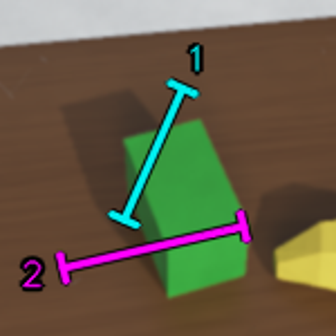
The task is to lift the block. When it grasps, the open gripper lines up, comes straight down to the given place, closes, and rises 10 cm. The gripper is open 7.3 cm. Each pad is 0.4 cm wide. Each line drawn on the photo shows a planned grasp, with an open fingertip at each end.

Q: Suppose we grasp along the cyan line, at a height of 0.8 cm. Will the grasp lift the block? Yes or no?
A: No
